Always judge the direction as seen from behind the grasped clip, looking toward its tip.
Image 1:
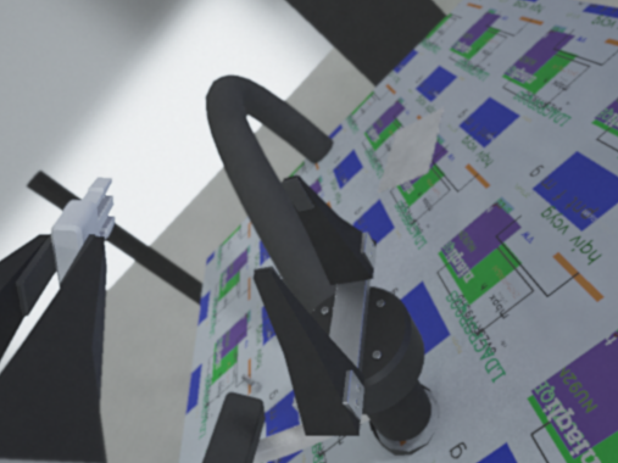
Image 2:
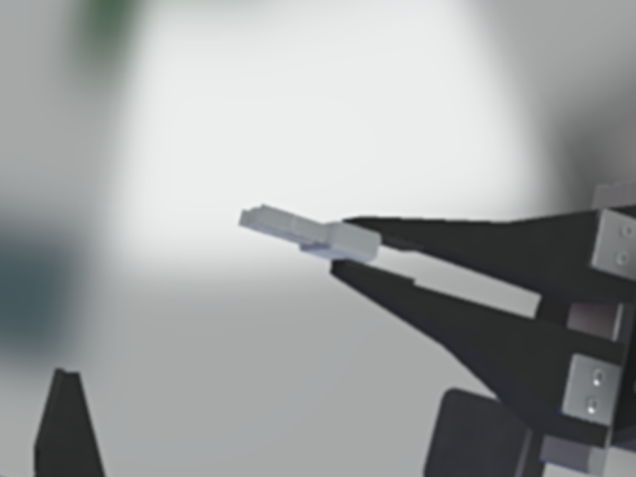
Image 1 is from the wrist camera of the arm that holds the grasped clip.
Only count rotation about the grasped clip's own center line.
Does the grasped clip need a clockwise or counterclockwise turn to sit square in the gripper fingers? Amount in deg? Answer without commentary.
0.0 degrees

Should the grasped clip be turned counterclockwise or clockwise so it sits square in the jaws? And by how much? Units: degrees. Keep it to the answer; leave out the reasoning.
0.0 degrees
